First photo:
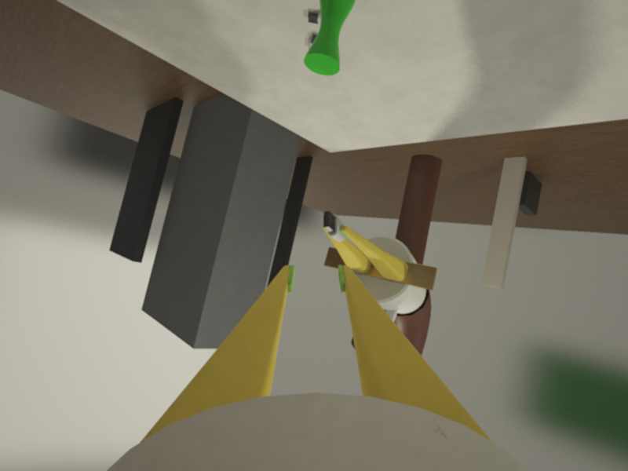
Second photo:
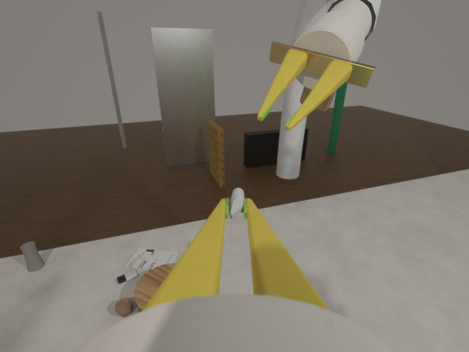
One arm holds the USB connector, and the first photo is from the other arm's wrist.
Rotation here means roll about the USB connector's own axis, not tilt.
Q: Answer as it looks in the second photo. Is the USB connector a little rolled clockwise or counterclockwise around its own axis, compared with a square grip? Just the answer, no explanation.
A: clockwise

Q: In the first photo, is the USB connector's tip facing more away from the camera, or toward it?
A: toward

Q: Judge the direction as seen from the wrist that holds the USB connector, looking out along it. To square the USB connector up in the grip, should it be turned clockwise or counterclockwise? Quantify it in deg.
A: counterclockwise, 16°

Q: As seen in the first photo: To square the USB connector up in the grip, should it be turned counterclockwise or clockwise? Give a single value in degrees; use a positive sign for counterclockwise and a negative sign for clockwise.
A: -16

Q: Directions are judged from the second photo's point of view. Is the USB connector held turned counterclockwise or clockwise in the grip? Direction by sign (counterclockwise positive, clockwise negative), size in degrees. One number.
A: -16
